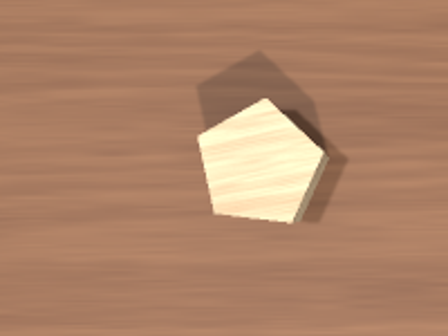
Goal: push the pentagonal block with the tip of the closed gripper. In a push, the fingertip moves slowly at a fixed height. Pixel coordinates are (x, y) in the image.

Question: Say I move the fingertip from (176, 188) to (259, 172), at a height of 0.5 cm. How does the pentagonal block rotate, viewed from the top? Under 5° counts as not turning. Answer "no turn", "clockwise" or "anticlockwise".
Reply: no turn
